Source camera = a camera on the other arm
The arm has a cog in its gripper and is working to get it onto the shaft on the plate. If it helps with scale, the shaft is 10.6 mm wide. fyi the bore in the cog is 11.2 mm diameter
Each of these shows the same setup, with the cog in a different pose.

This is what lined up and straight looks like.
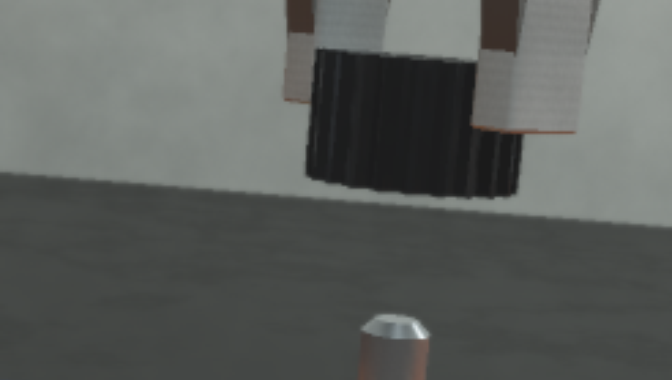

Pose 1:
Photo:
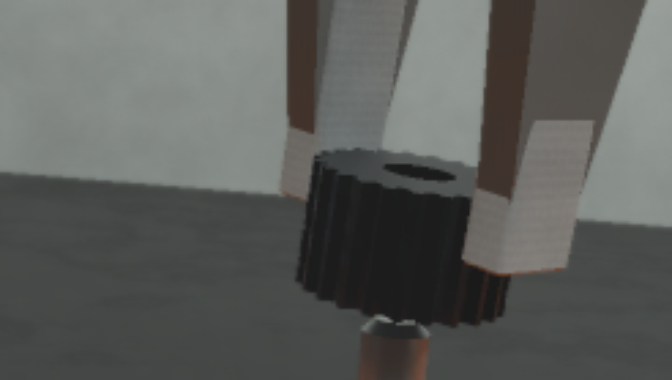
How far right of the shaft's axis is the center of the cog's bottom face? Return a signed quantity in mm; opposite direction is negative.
0.0
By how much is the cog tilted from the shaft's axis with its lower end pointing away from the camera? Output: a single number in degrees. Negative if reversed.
5
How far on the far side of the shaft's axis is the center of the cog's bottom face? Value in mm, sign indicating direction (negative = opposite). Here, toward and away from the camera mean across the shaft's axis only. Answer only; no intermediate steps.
0.3
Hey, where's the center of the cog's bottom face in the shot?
(399, 293)
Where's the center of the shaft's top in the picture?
(396, 319)
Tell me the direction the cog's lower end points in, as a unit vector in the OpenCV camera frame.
[-0.13, 0.96, 0.25]

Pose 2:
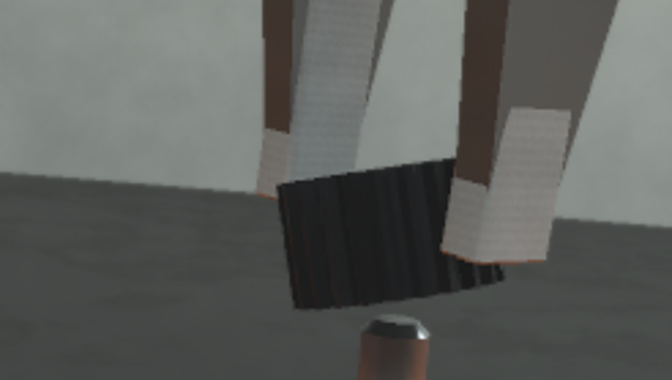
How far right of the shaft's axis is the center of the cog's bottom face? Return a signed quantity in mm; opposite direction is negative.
-0.2
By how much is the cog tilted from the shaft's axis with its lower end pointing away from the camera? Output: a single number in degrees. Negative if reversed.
-6
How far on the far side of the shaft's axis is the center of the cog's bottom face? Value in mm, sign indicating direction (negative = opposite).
-1.7
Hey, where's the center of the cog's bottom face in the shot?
(398, 293)
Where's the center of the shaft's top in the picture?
(396, 319)
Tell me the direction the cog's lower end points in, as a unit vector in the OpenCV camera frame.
[0.15, 0.99, 0.03]

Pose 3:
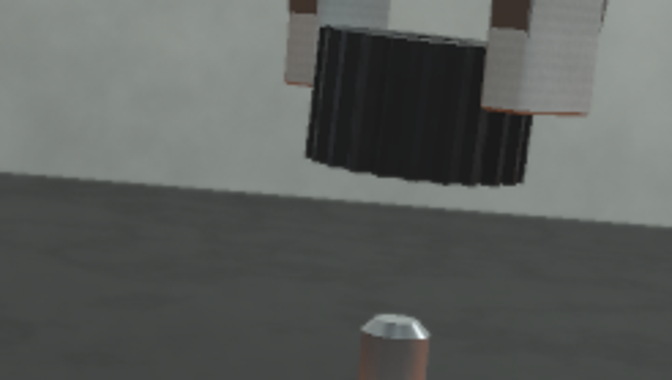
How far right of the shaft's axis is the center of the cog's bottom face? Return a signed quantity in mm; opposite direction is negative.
0.3
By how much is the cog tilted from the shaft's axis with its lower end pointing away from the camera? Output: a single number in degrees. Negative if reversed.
2
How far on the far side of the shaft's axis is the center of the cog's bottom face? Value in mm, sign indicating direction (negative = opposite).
-6.2
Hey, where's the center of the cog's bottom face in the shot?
(413, 167)
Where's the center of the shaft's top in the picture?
(396, 319)
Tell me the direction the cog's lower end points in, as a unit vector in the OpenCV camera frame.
[-0.10, 0.98, 0.19]

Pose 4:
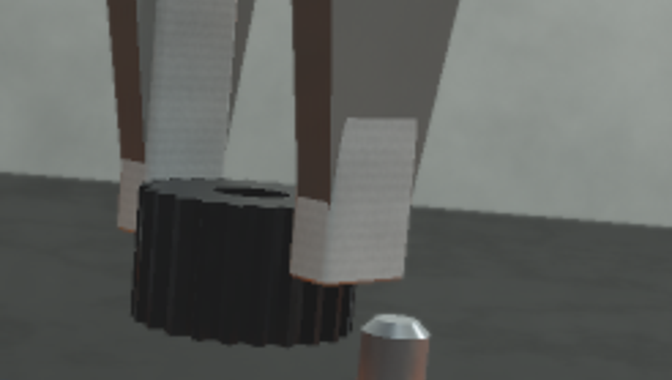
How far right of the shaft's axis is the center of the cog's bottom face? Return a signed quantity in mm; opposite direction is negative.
-23.4
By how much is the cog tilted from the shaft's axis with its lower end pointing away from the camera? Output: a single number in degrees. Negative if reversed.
0
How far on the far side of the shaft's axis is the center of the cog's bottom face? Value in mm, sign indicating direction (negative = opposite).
-13.5
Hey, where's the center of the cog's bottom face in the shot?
(240, 321)
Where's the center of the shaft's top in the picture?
(396, 319)
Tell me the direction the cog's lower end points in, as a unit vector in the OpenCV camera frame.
[-0.08, 0.98, 0.16]

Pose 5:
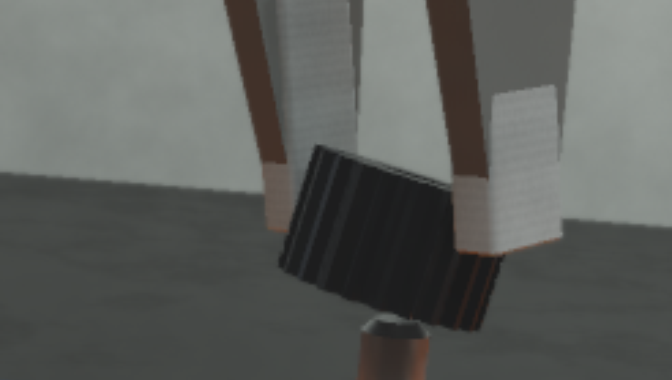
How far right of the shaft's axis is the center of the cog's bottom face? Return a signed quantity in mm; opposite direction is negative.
-3.2
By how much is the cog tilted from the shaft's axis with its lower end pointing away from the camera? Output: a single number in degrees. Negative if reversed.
-3
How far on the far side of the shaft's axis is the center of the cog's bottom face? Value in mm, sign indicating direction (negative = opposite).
-2.6
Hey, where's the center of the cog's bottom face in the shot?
(378, 296)
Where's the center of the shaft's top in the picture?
(396, 319)
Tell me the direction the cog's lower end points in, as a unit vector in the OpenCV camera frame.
[-0.30, 0.95, 0.12]

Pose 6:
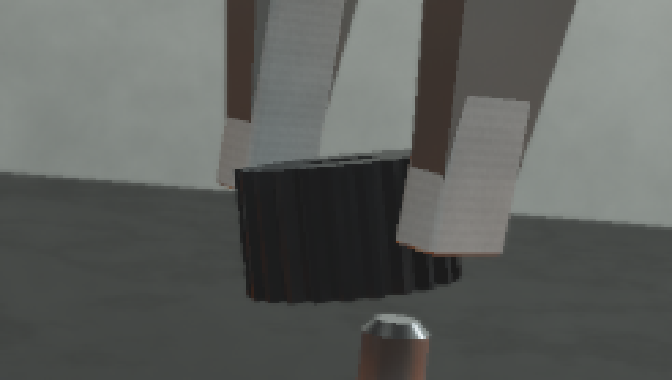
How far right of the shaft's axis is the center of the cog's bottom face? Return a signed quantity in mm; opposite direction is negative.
-7.1
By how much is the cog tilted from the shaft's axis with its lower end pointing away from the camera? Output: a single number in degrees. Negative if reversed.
-2
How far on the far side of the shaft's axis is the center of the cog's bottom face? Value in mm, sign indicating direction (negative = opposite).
-5.0
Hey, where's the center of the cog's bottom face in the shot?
(353, 286)
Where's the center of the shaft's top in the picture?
(396, 319)
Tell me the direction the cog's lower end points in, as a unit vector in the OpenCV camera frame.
[0.10, 0.99, 0.10]

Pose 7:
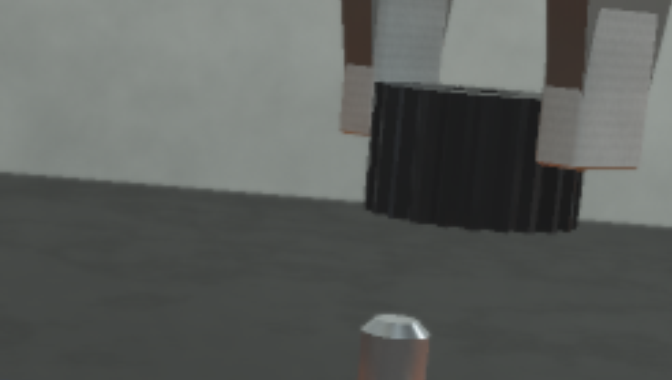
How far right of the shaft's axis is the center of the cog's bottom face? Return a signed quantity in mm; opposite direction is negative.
9.5
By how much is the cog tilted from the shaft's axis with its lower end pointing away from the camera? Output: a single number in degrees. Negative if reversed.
0
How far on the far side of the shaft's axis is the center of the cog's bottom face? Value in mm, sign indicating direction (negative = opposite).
1.7
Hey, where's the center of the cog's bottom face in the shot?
(469, 216)
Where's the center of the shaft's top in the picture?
(396, 319)
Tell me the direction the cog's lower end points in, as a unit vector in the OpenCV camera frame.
[-0.08, 0.98, 0.16]
